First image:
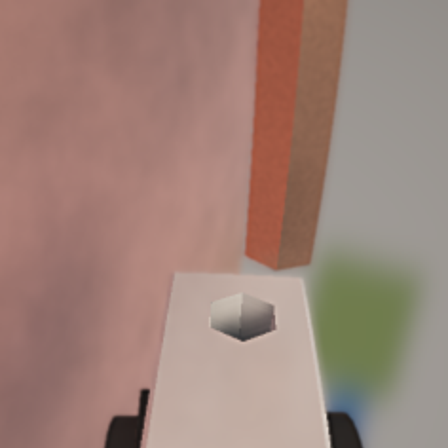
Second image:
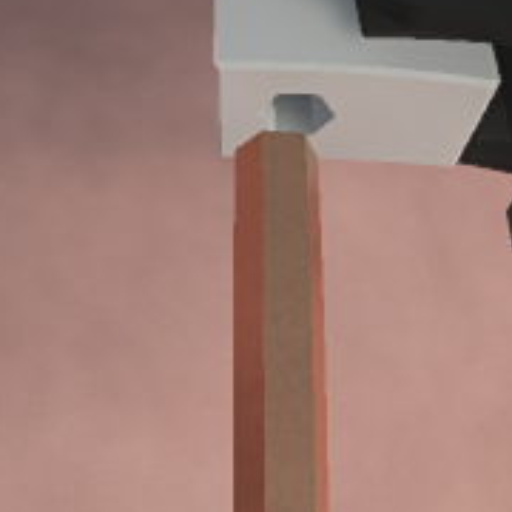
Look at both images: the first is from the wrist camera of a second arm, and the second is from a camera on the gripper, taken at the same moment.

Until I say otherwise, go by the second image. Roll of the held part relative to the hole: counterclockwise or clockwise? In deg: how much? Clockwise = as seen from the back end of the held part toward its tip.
8° clockwise

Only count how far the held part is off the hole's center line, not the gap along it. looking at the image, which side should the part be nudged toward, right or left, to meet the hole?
right

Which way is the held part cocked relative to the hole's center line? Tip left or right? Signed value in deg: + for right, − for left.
0

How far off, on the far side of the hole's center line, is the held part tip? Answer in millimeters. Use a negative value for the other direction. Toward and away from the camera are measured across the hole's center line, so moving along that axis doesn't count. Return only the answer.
-4.3

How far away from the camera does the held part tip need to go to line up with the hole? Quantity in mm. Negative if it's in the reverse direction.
4.3
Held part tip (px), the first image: [278, 253]
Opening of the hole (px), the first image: [242, 315]
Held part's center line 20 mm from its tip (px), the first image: [295, 99]
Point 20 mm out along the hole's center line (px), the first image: [253, 176]
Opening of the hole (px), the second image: [296, 114]
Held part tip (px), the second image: [276, 149]
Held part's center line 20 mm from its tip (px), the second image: [279, 308]
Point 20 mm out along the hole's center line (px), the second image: [302, 253]
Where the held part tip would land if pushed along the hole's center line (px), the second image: [274, 94]
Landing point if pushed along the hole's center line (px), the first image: [271, 303]
